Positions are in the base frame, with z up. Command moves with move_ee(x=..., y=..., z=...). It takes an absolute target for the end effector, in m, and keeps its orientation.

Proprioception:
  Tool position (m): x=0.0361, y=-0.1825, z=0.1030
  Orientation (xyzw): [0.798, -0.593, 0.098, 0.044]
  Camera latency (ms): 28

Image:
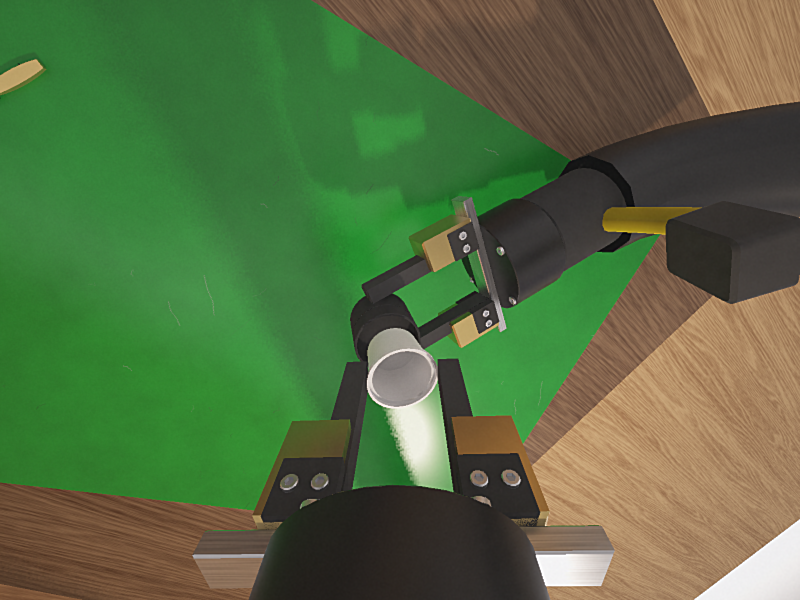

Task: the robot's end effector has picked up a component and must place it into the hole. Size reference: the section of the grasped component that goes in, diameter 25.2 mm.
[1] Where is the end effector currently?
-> x=0.0361, y=-0.1825, z=0.1030
